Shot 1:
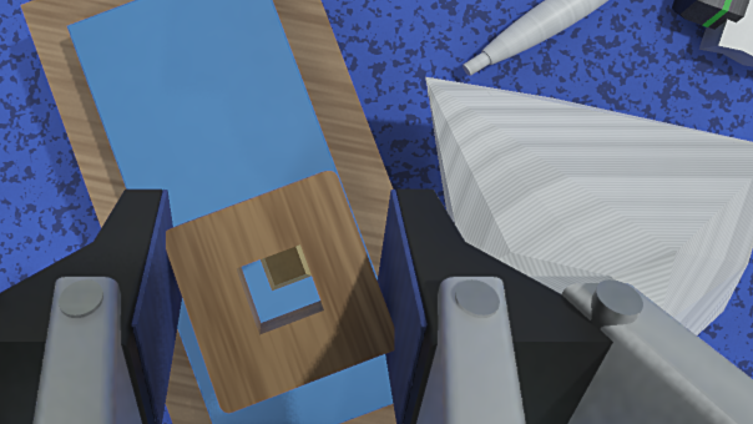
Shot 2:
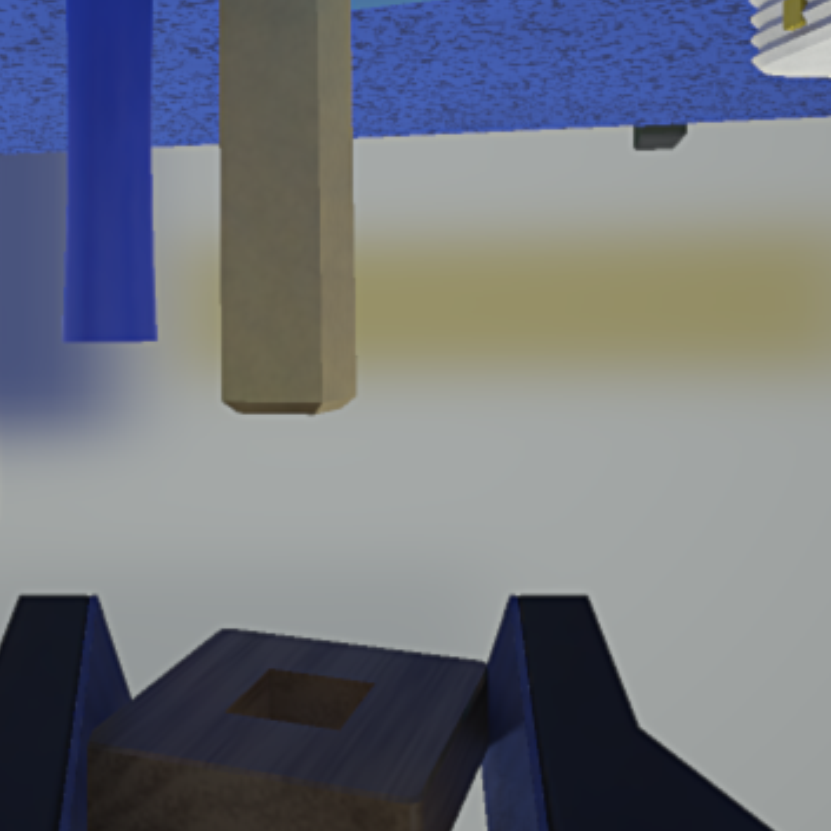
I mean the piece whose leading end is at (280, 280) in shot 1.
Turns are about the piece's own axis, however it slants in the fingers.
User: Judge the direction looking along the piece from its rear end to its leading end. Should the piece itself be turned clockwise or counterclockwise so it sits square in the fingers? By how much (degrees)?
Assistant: Clockwise, 20 degrees
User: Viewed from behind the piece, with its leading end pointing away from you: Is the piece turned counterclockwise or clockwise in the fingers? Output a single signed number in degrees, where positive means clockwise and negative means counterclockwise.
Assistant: -20
